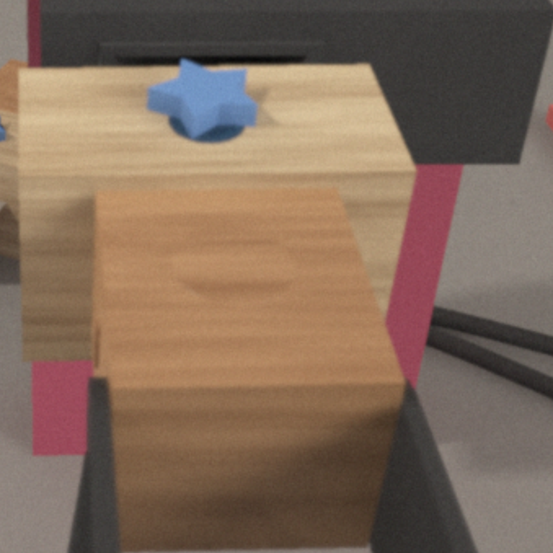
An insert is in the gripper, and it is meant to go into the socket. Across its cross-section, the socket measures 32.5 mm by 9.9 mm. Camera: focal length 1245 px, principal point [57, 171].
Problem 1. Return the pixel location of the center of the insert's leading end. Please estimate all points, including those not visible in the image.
[172, 84]

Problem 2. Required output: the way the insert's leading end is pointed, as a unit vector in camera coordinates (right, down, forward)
[-0.03, -0.59, 0.81]

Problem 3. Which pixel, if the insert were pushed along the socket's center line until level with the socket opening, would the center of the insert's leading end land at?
[171, 76]

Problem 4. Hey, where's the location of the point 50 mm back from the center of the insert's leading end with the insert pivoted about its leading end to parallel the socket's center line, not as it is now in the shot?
[207, 270]

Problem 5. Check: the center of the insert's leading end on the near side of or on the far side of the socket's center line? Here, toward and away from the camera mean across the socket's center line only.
near side

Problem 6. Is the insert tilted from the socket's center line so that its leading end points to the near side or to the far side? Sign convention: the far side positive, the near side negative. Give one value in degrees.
-3

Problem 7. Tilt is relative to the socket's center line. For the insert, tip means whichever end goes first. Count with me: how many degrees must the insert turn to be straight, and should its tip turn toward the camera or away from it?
3 degrees, away from the camera.

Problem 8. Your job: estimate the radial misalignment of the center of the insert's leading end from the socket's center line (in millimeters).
7 mm
